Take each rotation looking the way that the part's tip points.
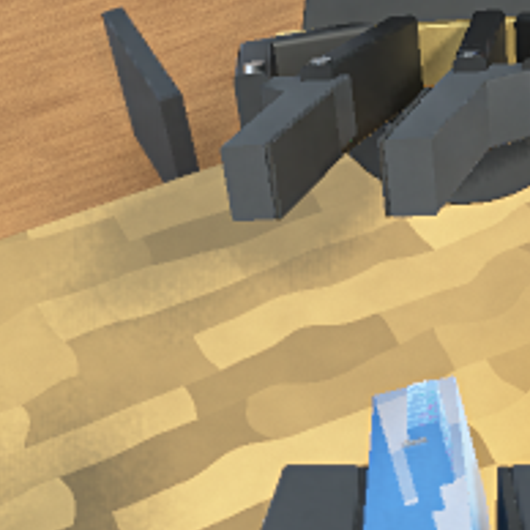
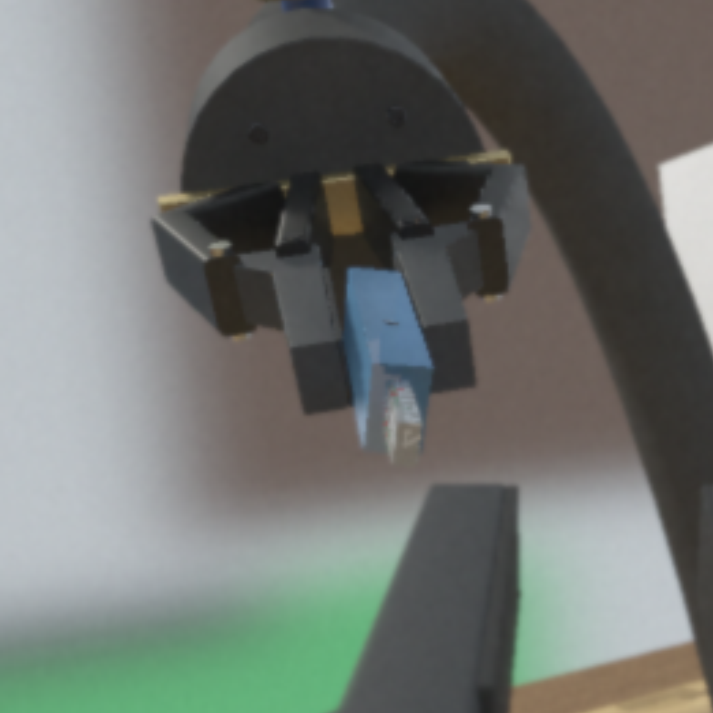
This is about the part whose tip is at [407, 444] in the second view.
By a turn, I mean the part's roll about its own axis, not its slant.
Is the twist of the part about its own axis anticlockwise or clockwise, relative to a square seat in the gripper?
anticlockwise
